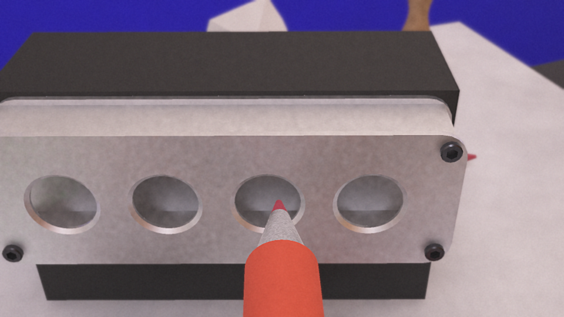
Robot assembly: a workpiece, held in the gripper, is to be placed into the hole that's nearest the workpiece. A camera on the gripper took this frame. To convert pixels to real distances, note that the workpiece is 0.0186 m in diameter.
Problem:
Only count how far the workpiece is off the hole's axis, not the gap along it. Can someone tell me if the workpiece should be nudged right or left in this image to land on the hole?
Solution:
It should be nudged left.
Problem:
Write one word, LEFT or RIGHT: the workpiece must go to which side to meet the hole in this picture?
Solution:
LEFT
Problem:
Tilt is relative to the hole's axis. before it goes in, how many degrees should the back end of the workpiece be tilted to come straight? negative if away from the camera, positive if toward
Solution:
-5°
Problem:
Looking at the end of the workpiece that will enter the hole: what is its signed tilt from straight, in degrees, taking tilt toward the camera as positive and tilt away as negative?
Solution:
-5°
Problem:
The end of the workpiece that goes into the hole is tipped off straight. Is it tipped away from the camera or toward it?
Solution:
away
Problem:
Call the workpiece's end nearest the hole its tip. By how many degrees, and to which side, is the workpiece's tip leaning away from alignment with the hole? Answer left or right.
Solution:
2 degrees, left
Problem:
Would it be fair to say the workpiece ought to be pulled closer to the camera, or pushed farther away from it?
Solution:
pushed
